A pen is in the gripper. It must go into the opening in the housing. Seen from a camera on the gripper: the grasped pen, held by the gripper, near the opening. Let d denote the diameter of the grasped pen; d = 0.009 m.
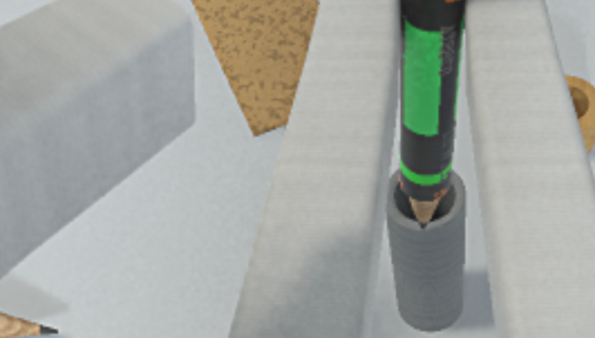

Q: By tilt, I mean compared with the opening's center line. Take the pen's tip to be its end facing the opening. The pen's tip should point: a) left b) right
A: b

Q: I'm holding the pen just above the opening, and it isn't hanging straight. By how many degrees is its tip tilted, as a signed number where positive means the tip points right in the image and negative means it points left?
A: -3°

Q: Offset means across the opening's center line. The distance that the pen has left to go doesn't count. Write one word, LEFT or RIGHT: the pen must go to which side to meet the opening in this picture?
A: RIGHT

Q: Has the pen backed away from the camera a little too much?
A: No
